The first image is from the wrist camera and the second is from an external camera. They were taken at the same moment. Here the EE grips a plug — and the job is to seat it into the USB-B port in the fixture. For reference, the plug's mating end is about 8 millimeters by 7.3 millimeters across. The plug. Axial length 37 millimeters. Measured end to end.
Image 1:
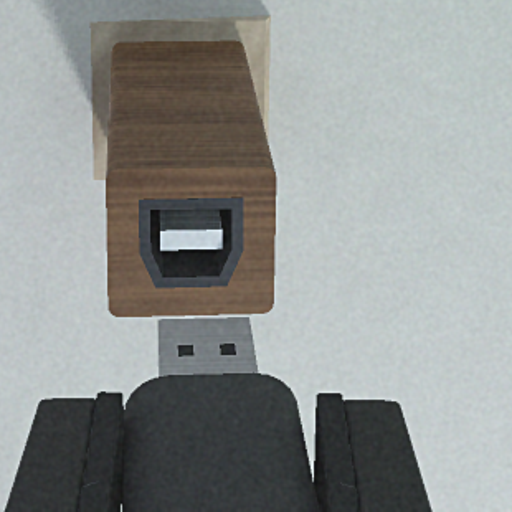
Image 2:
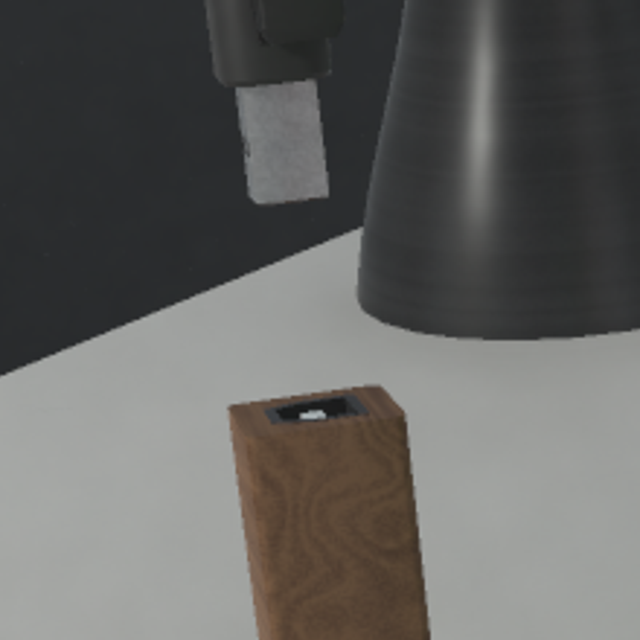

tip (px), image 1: (203, 353)
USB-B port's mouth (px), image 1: (191, 243)
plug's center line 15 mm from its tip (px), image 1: (212, 452)
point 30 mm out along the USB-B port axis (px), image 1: (205, 402)
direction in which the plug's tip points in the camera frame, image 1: [-0.07, -0.30, 0.95]
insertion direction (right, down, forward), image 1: [-0.07, -0.30, 0.95]
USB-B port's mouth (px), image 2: (314, 410)
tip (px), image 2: (288, 198)
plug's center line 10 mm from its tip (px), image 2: (276, 98)
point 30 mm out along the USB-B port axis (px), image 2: (278, 119)
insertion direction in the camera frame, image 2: [0.10, 0.94, 0.33]
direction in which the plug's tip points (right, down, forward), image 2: [0.10, 0.94, 0.33]
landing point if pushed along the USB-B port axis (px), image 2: (314, 410)
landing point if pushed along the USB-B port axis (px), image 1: (193, 243)
